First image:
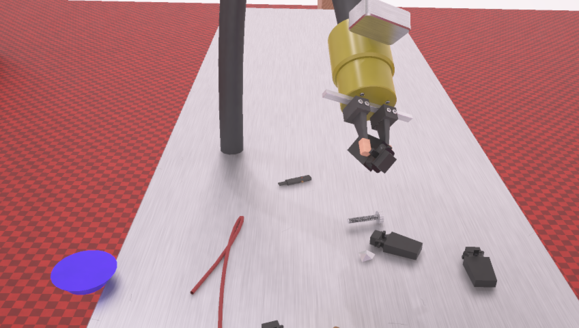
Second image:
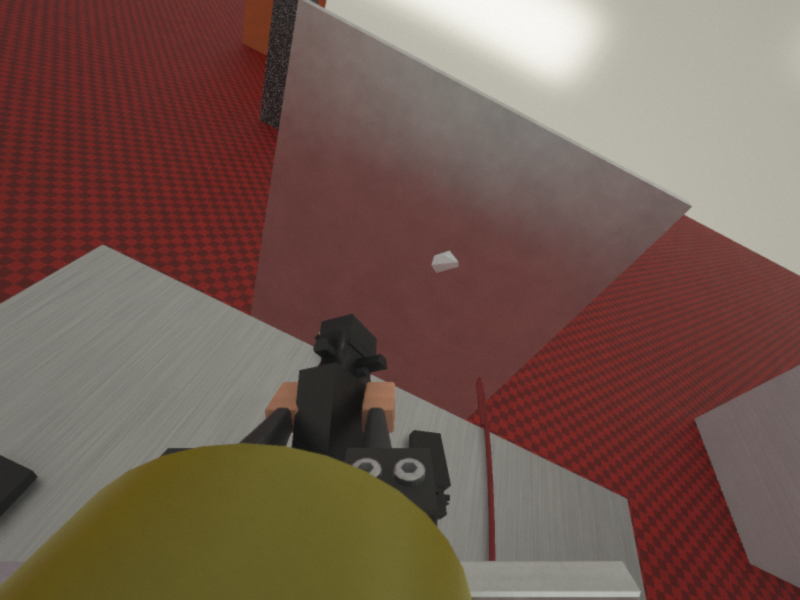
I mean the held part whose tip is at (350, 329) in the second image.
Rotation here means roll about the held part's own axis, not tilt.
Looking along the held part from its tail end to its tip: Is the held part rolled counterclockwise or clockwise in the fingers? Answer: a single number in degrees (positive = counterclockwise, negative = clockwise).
24
